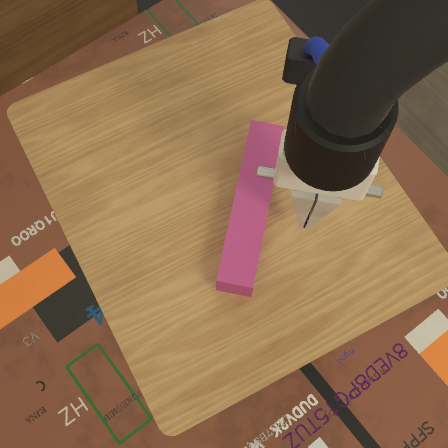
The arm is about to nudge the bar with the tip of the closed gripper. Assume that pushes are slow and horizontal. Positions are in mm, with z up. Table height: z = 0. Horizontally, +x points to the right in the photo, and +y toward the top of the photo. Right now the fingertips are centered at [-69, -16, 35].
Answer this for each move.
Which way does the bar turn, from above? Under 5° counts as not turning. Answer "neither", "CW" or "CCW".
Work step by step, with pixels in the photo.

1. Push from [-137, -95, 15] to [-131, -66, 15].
Center of mass: [251, 205]
Path: [228, 316] to [234, 285]
The line of the push goes through the center of mass.
That leaves almost no lever to turn it.
Answer: neither
